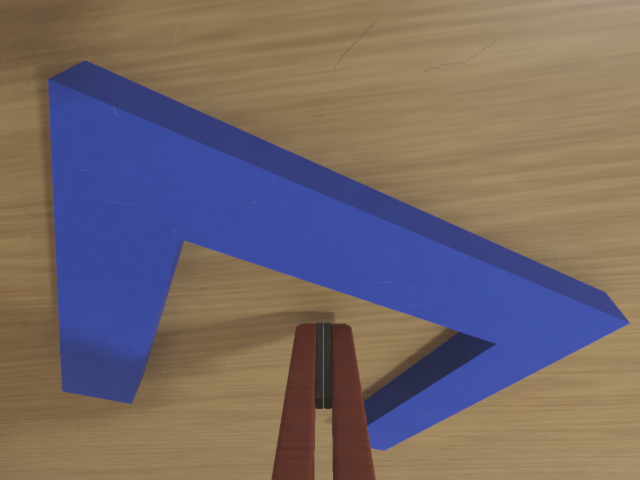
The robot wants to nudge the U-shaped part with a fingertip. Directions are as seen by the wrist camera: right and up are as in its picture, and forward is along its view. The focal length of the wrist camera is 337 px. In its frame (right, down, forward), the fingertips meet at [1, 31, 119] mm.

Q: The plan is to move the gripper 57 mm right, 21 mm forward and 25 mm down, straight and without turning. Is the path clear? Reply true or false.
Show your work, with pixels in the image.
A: Path of the gripper's tip: [323, 329] to [461, 375]
Height above the table: 6 mm to 6 mm
After 41 mm, a finger hits the U-shaped part at [440, 379].
Answer: false

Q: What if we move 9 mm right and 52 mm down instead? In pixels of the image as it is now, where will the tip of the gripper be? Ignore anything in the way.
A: [348, 475]

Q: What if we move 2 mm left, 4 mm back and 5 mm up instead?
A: [318, 317]

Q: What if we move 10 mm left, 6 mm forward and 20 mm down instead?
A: [297, 378]

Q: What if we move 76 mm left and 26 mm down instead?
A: [107, 403]
